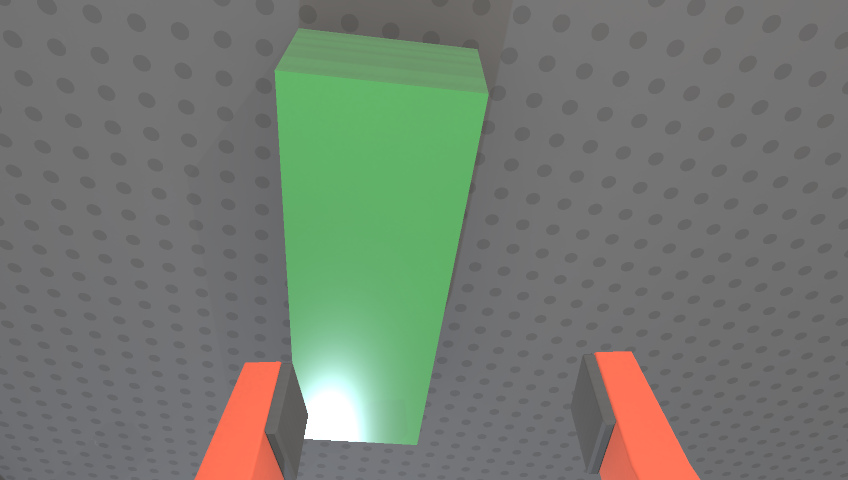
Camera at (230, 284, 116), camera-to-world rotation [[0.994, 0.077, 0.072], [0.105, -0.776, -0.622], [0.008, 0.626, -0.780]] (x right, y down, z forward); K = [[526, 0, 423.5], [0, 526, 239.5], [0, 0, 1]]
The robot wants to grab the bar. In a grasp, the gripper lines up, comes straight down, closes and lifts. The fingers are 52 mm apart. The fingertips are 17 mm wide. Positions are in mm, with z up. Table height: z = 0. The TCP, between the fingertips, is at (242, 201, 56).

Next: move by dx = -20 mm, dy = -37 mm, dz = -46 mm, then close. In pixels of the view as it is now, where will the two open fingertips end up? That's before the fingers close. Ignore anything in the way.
(264, 329) and (438, 324)

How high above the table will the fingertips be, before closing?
10 mm

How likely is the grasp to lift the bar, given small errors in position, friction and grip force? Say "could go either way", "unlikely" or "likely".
could go either way
